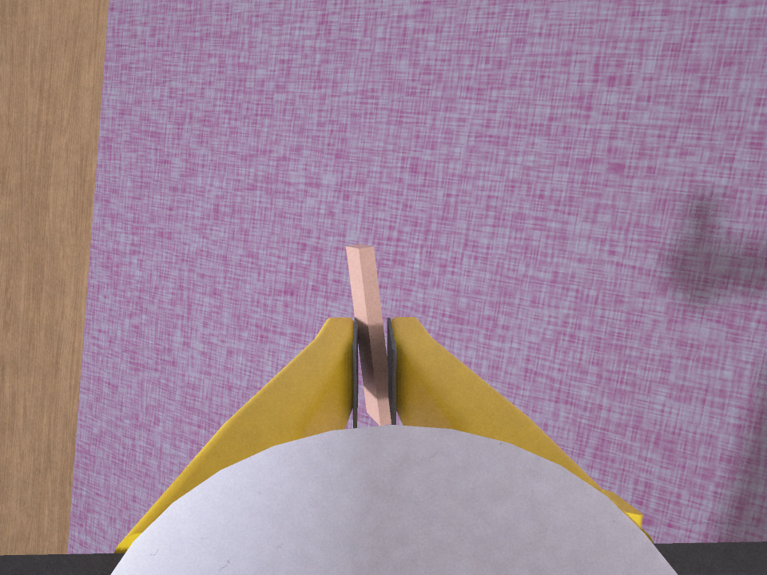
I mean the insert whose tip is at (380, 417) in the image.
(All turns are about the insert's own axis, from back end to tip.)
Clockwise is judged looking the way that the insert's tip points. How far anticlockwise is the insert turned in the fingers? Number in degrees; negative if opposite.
18

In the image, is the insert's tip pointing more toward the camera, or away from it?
Away
